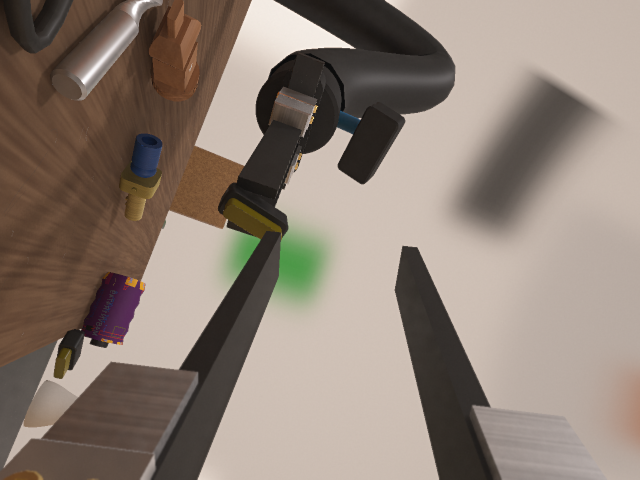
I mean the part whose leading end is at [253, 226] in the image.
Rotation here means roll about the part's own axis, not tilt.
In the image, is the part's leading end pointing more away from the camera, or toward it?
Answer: toward
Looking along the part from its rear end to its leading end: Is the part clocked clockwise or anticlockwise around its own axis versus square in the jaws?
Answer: anticlockwise
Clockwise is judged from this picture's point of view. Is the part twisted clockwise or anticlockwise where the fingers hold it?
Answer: clockwise
